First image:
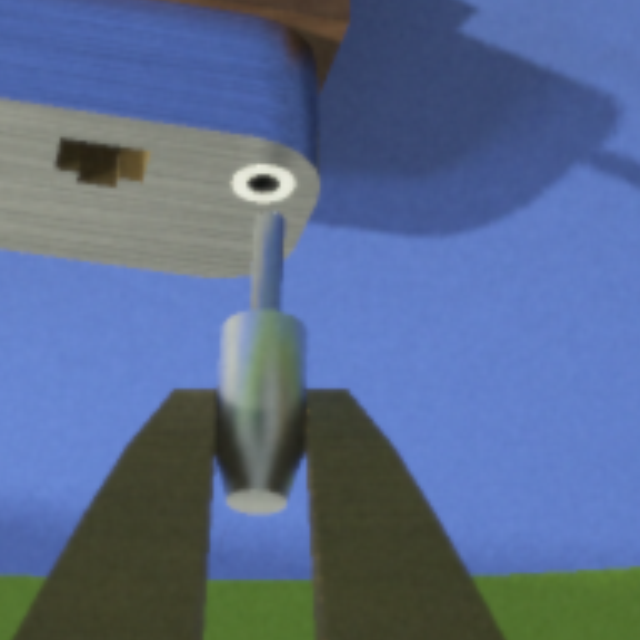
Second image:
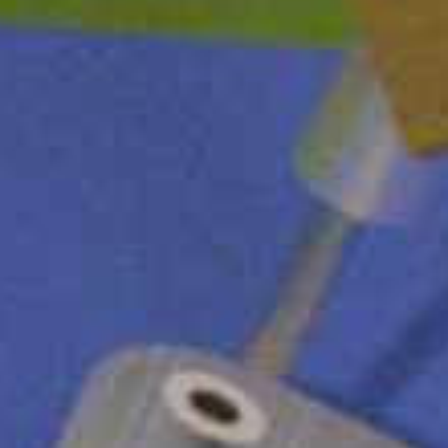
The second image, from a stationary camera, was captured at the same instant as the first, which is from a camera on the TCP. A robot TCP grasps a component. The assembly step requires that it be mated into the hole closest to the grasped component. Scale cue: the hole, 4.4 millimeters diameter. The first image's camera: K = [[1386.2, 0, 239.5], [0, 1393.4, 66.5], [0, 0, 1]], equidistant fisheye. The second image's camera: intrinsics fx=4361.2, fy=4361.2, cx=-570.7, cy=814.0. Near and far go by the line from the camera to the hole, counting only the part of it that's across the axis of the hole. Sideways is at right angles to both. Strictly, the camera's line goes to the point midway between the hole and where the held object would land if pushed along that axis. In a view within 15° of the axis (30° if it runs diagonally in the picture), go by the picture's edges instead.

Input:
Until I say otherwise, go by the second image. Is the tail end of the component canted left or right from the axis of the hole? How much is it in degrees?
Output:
left, 0.4 degrees
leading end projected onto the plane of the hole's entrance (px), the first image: (269, 191)
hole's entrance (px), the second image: (214, 407)

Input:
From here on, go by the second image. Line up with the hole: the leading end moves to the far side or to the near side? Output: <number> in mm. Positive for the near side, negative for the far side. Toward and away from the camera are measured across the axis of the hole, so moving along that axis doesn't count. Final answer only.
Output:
1
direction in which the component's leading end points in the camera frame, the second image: [-0.29, 0.70, 0.65]
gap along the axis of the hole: 4 mm
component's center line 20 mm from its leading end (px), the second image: (372, 158)
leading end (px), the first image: (269, 216)
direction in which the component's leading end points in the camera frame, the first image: [0.05, -0.74, 0.67]
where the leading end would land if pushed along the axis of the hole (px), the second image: (236, 409)
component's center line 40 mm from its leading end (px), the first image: (257, 492)

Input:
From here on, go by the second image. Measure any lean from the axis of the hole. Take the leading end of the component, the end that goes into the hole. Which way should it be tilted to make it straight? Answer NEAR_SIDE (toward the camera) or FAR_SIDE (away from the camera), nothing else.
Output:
NEAR_SIDE

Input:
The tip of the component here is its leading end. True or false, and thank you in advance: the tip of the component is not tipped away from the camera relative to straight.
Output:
False
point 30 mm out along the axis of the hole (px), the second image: (390, 85)
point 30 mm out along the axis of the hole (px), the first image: (262, 383)
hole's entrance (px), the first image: (263, 183)
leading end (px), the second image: (258, 368)

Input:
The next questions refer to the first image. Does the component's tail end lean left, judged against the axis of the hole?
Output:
yes
